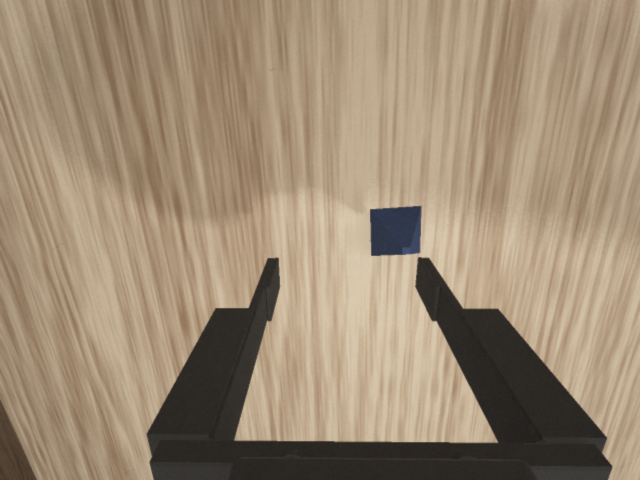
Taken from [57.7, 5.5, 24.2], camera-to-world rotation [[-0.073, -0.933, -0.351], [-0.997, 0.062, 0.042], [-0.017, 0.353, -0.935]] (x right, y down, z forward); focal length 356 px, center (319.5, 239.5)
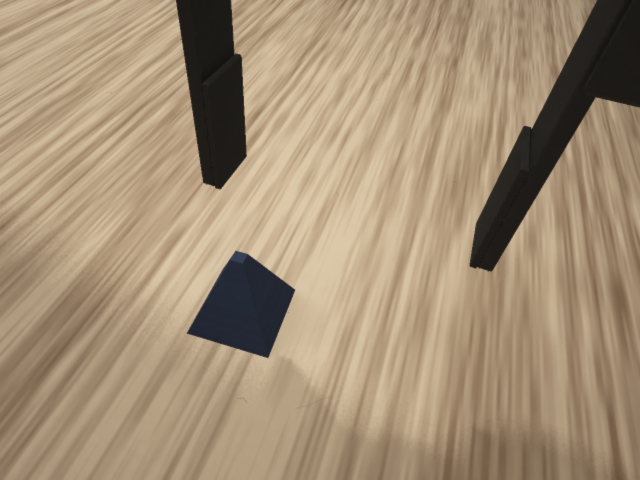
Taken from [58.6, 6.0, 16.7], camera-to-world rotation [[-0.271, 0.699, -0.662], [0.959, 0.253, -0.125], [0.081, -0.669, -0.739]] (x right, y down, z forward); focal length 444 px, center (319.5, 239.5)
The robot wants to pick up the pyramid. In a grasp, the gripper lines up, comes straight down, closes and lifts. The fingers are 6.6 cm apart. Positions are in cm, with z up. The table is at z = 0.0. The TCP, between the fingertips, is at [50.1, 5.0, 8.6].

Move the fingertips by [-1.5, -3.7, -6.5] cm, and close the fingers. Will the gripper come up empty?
No.

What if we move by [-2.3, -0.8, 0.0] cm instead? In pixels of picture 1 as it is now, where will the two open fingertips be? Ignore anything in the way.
[299, 312] and [430, 312]

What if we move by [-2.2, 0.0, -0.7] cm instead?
[286, 304] and [412, 304]

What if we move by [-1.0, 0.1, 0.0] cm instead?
[280, 289] and [414, 289]

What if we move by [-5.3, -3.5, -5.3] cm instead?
[350, 306] and [448, 306]

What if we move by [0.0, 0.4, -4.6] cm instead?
[282, 239] and [391, 239]

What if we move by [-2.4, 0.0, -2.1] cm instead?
[289, 294] and [406, 294]

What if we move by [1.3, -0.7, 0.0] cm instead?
[291, 246] and [432, 245]

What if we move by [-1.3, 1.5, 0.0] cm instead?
[253, 297] and [385, 297]
